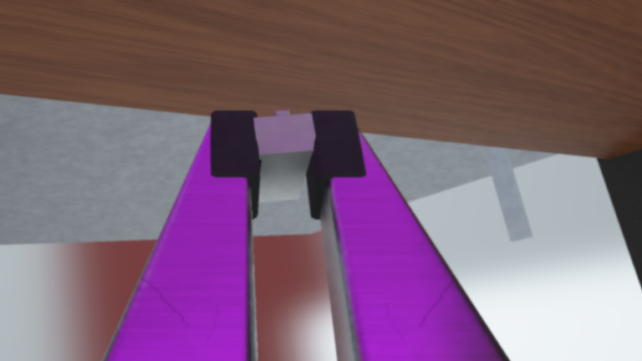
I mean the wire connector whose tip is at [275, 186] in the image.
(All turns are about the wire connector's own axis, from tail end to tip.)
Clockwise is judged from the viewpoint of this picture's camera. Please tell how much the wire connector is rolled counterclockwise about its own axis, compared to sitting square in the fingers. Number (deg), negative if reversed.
5
